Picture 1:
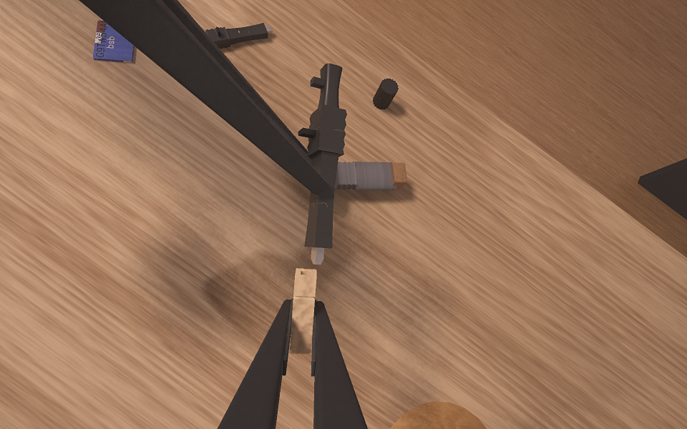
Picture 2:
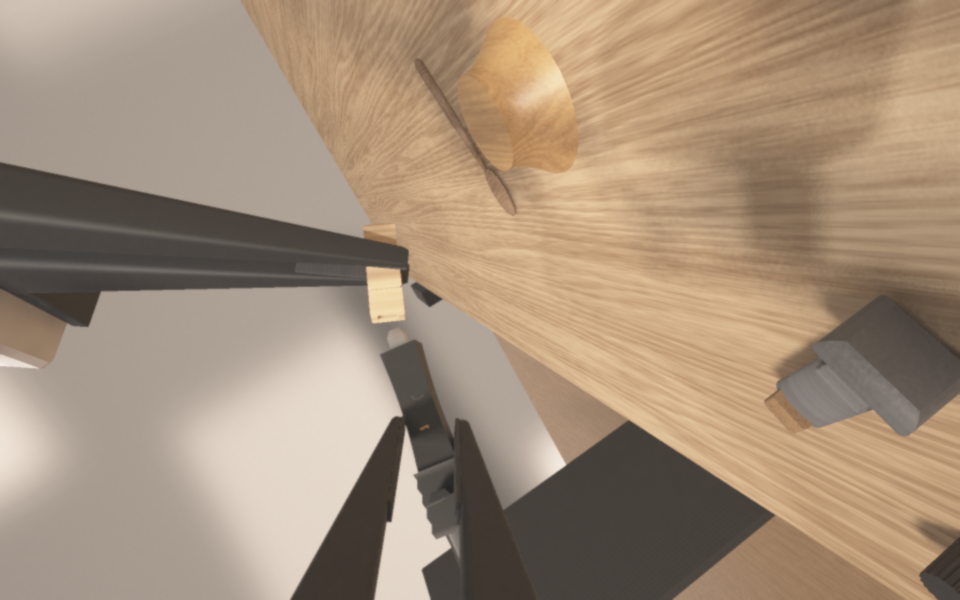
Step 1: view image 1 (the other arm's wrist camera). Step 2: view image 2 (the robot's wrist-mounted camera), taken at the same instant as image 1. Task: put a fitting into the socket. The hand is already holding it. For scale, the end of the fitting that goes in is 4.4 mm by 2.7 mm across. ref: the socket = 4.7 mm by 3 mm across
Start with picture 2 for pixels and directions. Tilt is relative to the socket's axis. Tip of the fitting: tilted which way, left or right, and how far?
12° to the left
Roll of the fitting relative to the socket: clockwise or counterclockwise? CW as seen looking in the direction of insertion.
Counterclockwise
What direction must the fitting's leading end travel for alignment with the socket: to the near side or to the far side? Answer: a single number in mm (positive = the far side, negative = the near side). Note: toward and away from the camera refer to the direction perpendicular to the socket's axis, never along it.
-3
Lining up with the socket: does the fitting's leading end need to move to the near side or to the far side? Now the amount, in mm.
Near side, 3 mm
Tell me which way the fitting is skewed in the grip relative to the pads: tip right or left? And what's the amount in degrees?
Left, 23°
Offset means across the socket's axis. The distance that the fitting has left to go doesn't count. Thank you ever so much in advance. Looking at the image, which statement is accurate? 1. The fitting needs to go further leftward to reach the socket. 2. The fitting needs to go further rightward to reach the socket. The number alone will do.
1
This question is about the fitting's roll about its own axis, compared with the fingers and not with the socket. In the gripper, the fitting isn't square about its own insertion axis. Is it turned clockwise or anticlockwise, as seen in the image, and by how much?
anticlockwise, 18°
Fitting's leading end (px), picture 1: (316, 264)
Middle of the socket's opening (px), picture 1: (306, 272)
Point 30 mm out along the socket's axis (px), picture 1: (313, 176)
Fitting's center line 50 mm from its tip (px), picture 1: (328, 111)
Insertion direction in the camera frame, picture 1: [-0.08, 0.99, 0.13]
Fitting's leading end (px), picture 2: (394, 329)
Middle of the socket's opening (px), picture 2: (388, 317)
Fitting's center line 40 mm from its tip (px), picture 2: (447, 484)
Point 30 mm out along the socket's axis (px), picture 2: (399, 438)
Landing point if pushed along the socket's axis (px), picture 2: (393, 320)
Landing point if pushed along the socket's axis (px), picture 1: (316, 271)
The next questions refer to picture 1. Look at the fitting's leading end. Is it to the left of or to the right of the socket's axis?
Right
